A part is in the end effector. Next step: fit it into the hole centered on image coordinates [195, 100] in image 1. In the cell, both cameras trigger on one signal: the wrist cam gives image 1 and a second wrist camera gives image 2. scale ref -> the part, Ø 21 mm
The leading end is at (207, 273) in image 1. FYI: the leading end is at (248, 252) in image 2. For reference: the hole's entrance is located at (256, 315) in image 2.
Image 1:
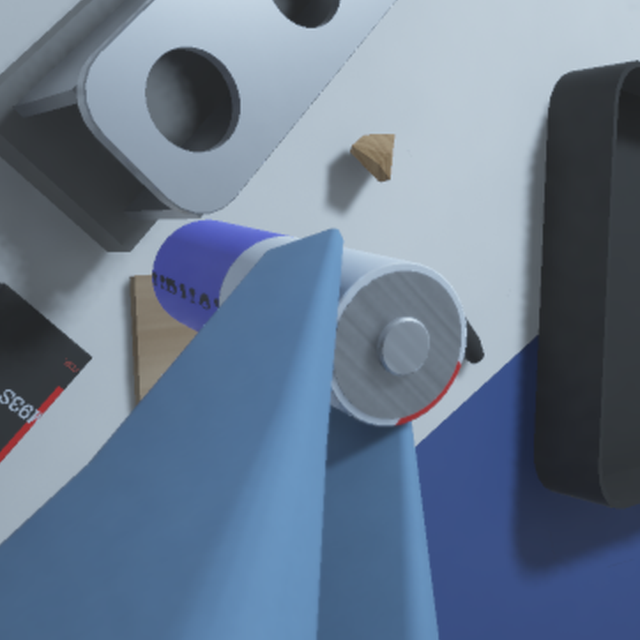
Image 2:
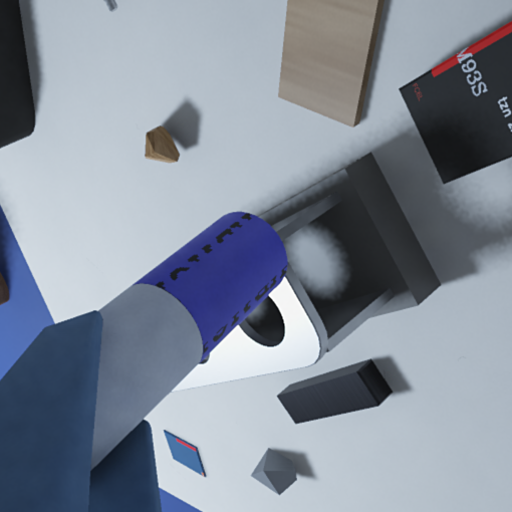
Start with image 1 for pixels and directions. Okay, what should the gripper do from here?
Tilt the part's tail end 3.9° up in the image and 10.8° away from the camera, pivoting on its leading end. Move the part 34.6 mm up in the image and 10.9 mm away from the camera. Then push it straight in.
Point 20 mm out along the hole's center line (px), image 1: (247, 88)
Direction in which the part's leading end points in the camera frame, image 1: [-0.58, -0.14, 0.80]
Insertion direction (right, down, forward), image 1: [-0.72, -0.04, 0.70]
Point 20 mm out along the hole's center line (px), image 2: (209, 350)
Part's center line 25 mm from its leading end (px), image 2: (187, 305)
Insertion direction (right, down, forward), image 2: [0.71, -0.52, 0.47]
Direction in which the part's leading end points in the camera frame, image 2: [0.57, -0.54, 0.61]
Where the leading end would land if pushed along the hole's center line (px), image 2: (289, 225)
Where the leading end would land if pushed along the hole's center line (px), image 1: (168, 271)
